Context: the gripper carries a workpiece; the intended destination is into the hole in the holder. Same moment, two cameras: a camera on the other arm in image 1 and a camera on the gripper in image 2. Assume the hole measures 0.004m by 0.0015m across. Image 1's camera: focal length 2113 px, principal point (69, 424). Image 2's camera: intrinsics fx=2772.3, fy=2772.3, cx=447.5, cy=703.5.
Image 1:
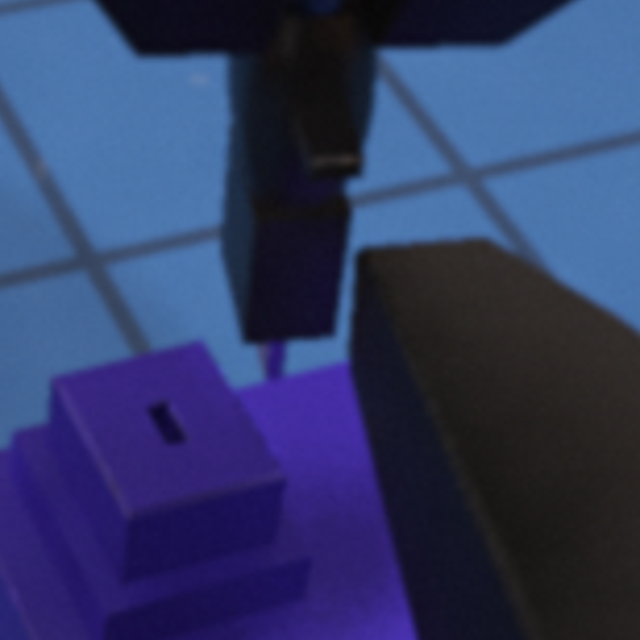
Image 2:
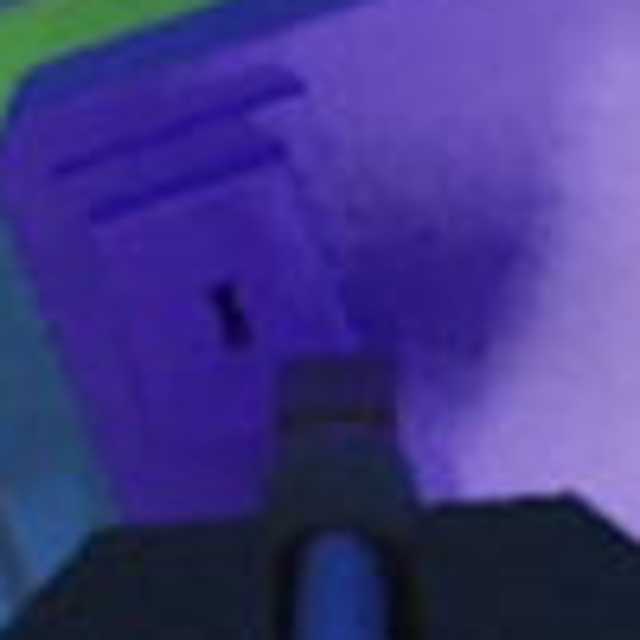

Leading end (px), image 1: (268, 360)
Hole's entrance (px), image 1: (167, 422)
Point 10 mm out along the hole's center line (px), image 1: (179, 319)
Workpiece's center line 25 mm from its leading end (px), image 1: (302, 58)
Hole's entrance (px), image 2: (230, 316)
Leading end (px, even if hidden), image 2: (340, 403)
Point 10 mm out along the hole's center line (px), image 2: (231, 363)
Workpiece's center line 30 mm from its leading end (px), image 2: (341, 598)
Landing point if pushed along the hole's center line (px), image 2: (334, 361)
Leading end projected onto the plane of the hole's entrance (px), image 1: (254, 449)

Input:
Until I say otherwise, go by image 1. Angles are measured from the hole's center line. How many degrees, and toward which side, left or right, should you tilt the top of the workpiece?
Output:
2 degrees, right

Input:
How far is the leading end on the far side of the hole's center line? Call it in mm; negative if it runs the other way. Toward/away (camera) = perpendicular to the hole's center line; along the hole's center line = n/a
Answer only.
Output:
-1.5

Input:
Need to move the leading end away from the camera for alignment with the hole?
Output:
Yes

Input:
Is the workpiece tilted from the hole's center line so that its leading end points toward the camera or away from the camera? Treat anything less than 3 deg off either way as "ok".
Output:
ok

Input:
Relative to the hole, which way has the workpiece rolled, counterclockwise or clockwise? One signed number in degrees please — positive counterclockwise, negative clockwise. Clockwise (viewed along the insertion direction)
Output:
-15

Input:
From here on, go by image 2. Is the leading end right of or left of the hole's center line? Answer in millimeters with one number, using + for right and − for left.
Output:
+5.9

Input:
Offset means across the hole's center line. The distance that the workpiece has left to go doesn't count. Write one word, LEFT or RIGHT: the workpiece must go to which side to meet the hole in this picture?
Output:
LEFT
